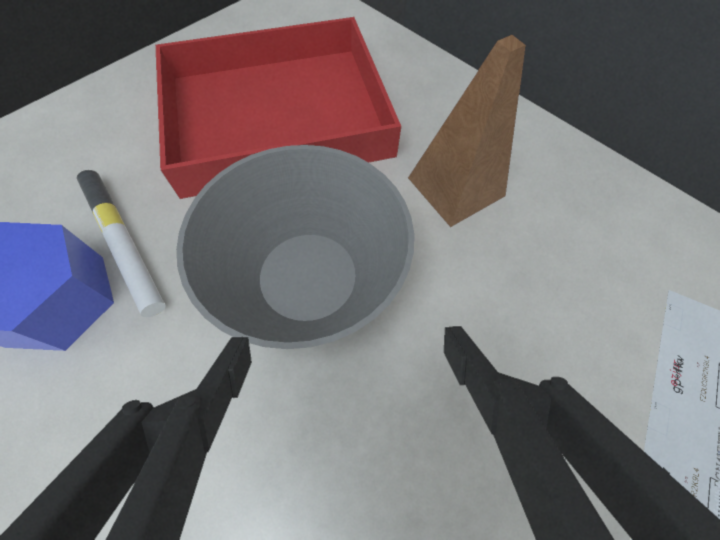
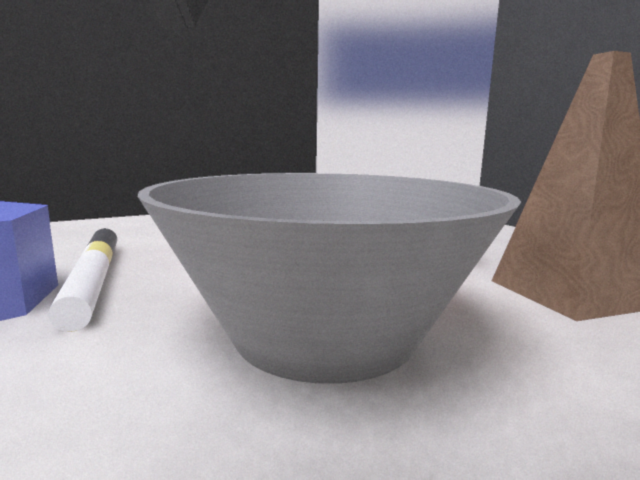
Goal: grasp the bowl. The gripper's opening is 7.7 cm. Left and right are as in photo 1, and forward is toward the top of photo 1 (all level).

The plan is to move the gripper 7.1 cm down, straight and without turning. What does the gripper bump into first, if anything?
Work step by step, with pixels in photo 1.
Path of the gripper's tip: (348, 344) to (349, 377)
Height above the table: 10.7 cm to 3.6 cm
Nothing is in the way.
Answer: Nothing
